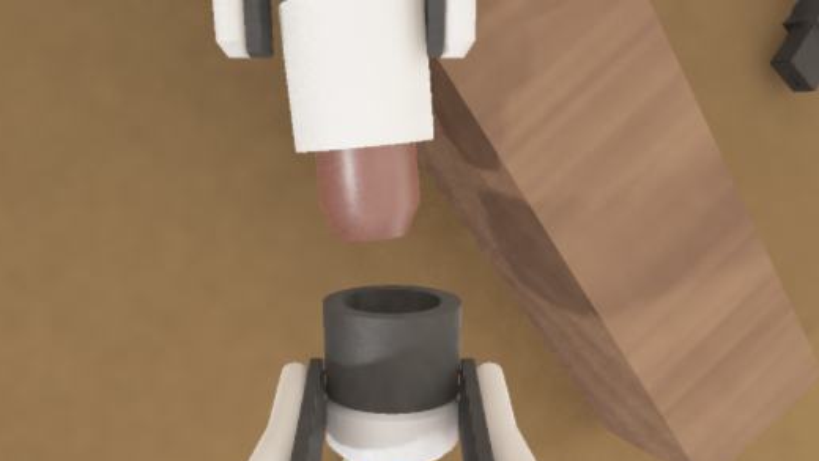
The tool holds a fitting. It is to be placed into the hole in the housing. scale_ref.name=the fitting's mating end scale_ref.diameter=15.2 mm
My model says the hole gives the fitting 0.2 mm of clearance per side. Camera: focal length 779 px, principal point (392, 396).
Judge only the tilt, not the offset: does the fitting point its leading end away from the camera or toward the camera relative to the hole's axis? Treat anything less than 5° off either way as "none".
none
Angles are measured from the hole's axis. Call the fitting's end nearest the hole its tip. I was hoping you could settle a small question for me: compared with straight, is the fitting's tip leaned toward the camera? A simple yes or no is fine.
Yes
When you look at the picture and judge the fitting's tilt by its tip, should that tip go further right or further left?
The tip should go further left.
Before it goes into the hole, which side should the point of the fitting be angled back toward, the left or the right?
It should be angled back toward the left.
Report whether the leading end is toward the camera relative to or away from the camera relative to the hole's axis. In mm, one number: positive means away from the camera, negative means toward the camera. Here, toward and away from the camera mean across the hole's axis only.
5
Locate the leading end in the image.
(373, 236)
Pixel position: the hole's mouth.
(392, 300)
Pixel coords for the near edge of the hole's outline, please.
(392, 313)
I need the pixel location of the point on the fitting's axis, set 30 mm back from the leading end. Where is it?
(353, 25)
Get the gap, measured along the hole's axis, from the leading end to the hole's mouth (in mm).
9 mm
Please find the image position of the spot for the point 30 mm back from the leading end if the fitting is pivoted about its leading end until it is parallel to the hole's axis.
(371, 23)
